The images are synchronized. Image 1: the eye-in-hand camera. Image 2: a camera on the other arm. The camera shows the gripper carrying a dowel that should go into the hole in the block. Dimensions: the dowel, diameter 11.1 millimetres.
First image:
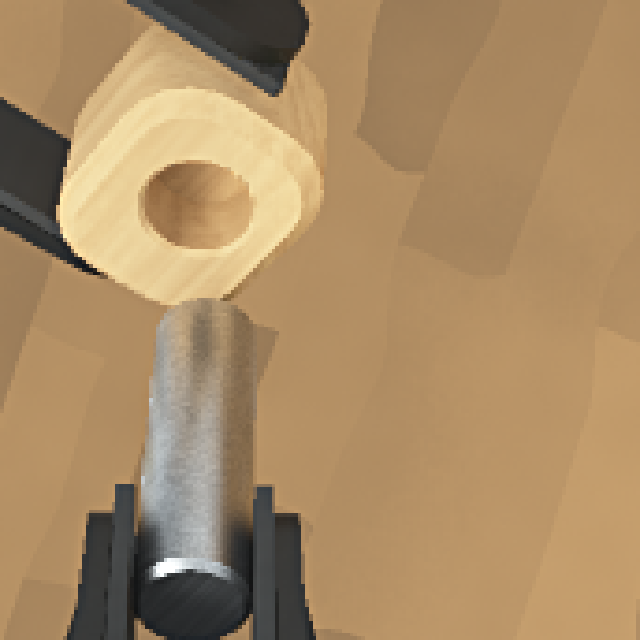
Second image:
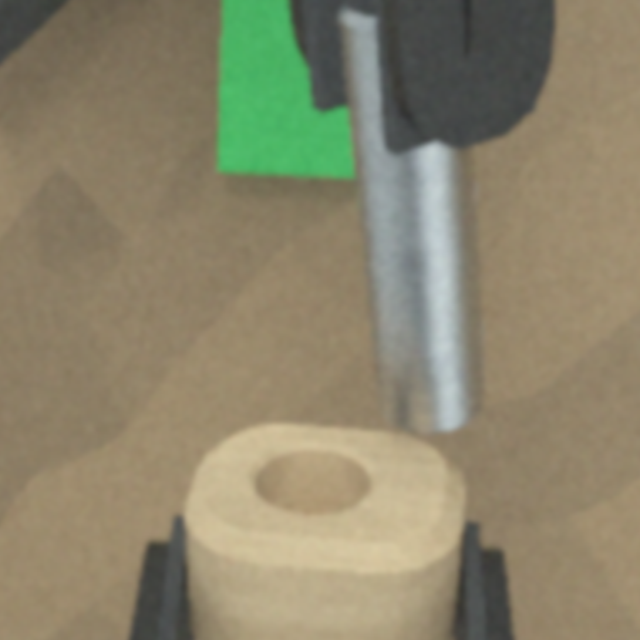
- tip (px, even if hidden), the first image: (206, 336)
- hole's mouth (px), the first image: (197, 210)
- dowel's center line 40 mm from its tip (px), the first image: (192, 591)
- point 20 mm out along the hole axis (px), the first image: (180, 340)
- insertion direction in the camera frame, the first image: [0.07, -0.75, 0.66]
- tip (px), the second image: (432, 408)
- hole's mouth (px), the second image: (313, 477)
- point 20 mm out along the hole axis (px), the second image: (316, 298)
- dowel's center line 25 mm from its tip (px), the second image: (415, 183)
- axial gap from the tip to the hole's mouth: 3.2 mm
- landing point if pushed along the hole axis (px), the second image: (430, 433)
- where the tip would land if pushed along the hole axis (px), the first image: (209, 316)
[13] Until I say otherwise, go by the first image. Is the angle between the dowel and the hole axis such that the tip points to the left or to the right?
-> left
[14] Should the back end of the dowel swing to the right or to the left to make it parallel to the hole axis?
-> left
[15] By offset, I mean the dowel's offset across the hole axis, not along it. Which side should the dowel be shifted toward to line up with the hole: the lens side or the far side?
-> the lens side
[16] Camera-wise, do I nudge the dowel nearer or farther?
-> nearer
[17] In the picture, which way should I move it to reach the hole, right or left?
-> left
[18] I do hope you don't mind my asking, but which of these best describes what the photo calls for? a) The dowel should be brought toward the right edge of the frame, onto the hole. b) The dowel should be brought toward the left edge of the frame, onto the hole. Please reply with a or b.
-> b
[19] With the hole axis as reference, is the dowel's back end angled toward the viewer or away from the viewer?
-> toward
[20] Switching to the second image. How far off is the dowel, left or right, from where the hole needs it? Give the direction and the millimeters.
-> 11.7 mm right
